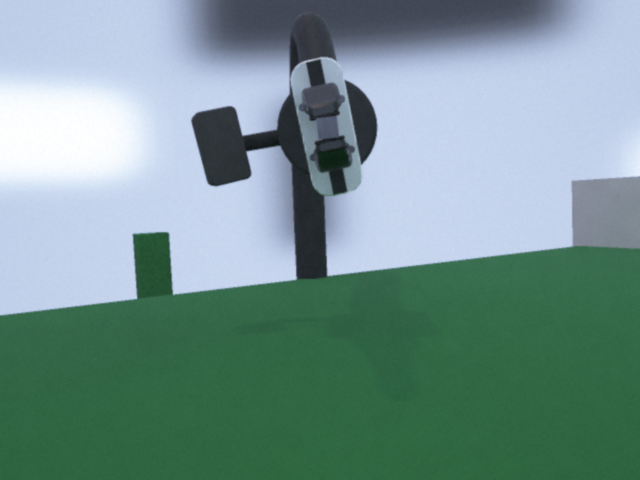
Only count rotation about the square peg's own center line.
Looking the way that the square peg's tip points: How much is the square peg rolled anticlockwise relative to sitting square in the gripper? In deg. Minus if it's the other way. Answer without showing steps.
5
